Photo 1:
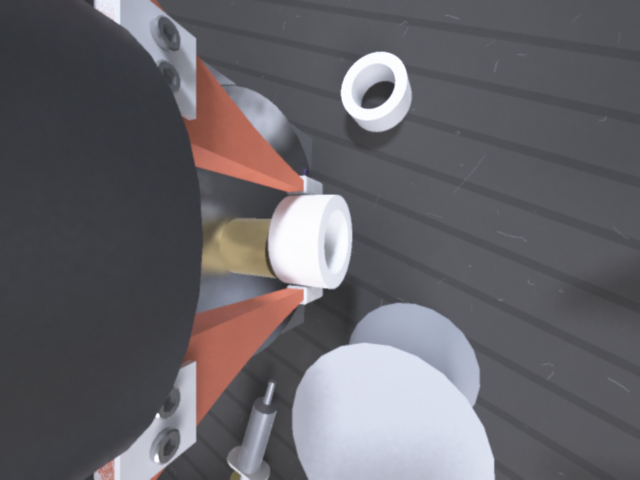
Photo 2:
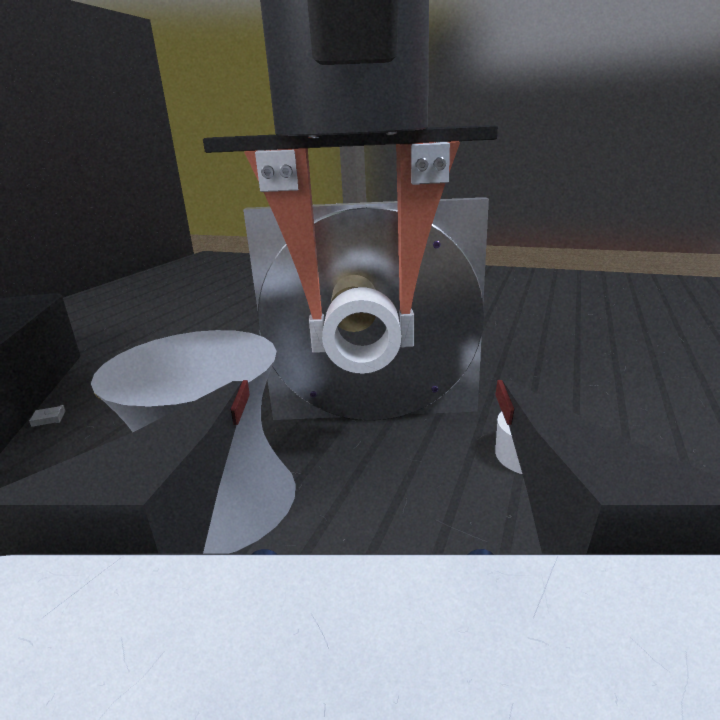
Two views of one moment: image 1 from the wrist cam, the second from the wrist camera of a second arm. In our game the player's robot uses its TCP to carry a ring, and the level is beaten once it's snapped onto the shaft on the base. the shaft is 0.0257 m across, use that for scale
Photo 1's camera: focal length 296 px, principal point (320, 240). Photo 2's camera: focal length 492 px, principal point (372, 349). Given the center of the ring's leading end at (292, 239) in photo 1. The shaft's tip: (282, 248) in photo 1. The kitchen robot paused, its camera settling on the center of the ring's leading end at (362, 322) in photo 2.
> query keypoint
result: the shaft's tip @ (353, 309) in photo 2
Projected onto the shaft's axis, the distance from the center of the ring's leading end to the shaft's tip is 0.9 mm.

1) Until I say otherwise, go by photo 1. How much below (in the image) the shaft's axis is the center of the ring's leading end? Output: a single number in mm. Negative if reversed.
-4.6

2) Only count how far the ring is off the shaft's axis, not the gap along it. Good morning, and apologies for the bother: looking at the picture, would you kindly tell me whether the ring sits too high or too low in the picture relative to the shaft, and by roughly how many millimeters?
Too high, by 4.6 mm

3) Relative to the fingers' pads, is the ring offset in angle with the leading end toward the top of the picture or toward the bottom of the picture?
up

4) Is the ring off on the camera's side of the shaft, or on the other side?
the other side
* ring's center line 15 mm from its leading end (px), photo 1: (322, 241)
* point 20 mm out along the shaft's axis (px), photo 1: (323, 252)
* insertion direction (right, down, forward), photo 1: [-0.91, -0.05, 0.41]
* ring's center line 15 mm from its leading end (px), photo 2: (361, 332)
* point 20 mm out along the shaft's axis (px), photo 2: (352, 322)
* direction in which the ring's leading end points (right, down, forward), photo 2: [-0.01, -0.40, 0.92]
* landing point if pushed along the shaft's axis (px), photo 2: (362, 322)
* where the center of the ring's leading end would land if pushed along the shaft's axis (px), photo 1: (290, 239)
